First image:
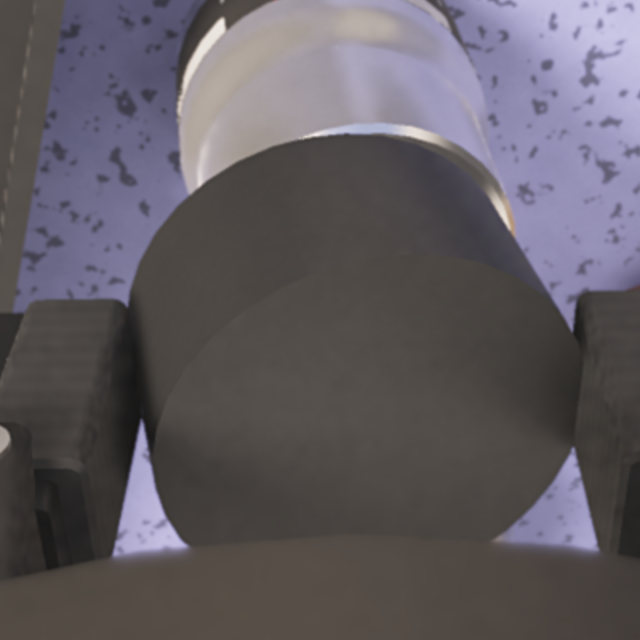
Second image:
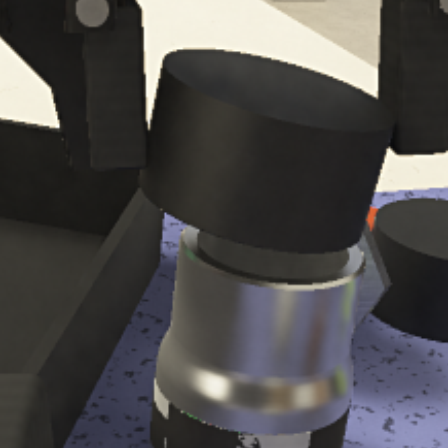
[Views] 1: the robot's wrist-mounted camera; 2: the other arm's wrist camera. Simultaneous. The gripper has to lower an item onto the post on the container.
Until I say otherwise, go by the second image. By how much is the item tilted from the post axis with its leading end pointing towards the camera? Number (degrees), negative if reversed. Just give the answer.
3
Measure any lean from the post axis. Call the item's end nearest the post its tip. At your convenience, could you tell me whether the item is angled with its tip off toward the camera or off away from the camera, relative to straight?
Toward
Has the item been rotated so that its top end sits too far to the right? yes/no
yes
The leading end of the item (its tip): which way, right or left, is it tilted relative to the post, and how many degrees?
Left, 6°
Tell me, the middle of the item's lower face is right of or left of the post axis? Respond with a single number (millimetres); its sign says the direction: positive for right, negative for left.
-4.3
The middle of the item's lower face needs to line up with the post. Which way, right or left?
Right
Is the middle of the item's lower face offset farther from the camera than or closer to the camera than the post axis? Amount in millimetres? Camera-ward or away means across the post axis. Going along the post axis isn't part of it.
0.8 mm closer
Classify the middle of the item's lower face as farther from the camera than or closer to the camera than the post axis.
Closer
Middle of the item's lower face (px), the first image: (323, 309)
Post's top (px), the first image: (362, 266)
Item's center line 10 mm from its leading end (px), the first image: (349, 376)
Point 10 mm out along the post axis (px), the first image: (376, 331)
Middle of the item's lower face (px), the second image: (251, 206)
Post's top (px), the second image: (273, 245)
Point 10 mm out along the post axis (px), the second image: (282, 185)
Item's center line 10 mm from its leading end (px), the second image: (266, 144)
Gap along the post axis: 6.3 mm
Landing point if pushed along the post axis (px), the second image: (246, 243)
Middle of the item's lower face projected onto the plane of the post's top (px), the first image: (316, 269)
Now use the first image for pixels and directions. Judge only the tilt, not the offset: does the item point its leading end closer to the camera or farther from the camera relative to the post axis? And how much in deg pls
0°
